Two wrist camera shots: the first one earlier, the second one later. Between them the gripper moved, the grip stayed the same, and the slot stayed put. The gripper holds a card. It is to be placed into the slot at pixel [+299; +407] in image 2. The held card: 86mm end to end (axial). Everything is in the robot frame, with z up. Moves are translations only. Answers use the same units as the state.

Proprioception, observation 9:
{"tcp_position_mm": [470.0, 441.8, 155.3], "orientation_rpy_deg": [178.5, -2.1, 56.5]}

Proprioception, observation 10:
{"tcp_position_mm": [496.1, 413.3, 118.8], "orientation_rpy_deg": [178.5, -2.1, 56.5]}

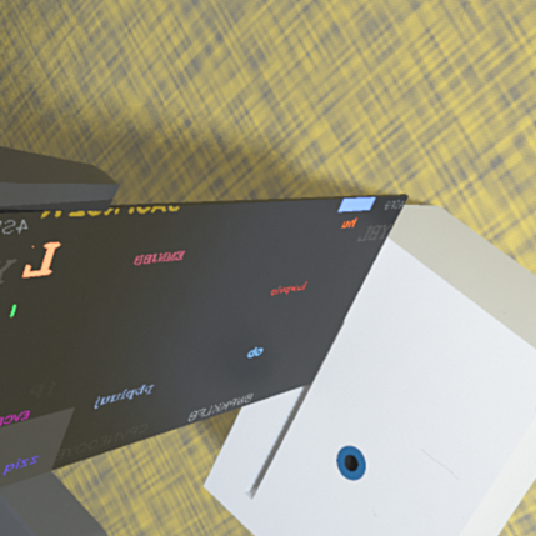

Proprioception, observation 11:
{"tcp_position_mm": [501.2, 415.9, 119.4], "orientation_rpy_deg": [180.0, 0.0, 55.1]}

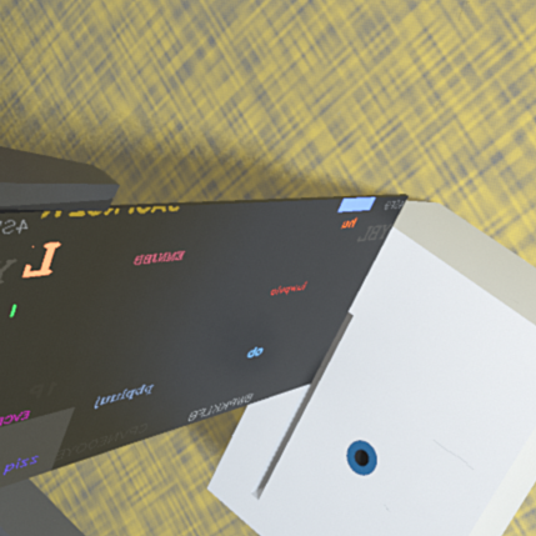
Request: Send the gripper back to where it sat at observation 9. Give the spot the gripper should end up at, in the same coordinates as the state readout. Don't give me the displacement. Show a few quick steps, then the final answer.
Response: Now at [501.2, 415.9, 119.4]
Move by [-31.2, 25.9, 35.9]
x: 501.2 - 31.2 = 470.0
y: 415.9 + 25.9 = 441.8
z: 119.4 + 35.9 = 155.3
So: [470.0, 441.8, 155.3]
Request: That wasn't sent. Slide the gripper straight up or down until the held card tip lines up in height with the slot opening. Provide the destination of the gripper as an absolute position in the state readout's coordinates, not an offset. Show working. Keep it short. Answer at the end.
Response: Now at [501.2, 415.9, 119.4]
Move by [0.0, 0.0, -3.1]
x: 501.2 + 0.0 = 501.2
y: 415.9 + 0.0 = 415.9
z: 119.4 - 3.1 = 116.3
So: [501.2, 415.9, 116.3]
